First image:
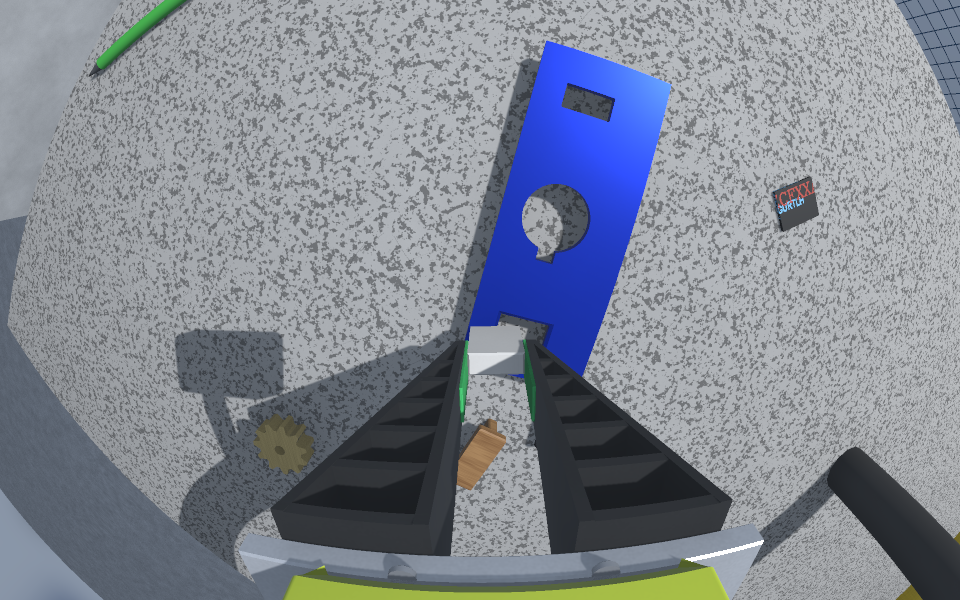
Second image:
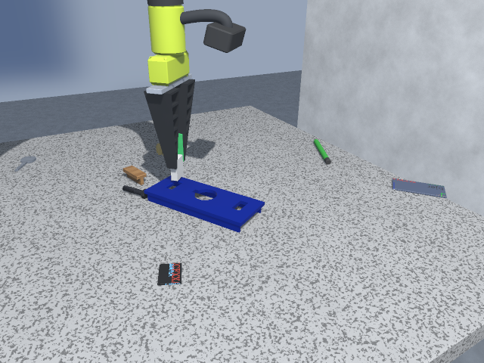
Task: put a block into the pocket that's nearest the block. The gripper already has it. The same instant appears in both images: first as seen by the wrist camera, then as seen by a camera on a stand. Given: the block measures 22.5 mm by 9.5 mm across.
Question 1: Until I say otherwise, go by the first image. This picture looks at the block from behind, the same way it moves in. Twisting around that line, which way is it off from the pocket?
Counterclockwise.
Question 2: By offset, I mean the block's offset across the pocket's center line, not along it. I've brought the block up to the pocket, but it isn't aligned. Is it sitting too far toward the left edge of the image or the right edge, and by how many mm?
The left edge, 13.0 mm
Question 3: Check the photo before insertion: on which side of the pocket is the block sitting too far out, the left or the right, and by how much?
The left, 13.0 mm
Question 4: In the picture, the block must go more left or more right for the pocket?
More right
